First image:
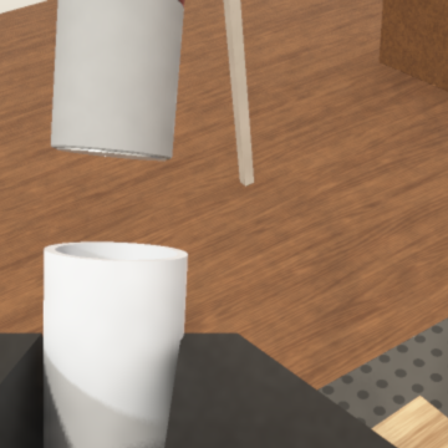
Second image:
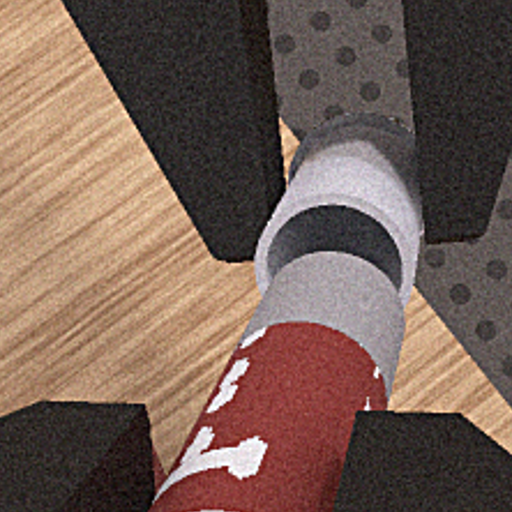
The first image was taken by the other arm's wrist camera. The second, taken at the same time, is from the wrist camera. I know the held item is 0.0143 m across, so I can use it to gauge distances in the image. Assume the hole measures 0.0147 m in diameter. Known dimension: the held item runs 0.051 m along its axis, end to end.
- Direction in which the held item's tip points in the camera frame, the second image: [0.06, -0.44, 0.90]
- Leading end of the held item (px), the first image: (112,155)
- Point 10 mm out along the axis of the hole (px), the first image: (119,166)
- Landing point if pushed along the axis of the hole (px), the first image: (109,249)
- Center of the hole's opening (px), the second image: (334,271)
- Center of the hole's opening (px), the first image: (117,250)
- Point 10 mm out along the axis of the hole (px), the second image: (323,303)
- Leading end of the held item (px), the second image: (333,318)

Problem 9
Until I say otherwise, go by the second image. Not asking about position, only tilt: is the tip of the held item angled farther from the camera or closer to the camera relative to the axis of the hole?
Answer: Closer

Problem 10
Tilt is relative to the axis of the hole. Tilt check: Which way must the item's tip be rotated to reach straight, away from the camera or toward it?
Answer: The tip must be rotated 2° away from the camera.
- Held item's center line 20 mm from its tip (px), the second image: (299,411)

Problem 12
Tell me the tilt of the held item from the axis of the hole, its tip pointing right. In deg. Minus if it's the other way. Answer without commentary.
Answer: 1
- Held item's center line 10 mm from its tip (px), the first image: (117,68)
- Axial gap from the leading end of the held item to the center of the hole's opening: 11.3 mm
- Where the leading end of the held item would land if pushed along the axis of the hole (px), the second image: (345,280)
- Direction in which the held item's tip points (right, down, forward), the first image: [-0.09, 0.98, 0.17]

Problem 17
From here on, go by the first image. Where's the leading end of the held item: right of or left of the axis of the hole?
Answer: Left

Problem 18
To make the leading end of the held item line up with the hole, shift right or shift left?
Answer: Right
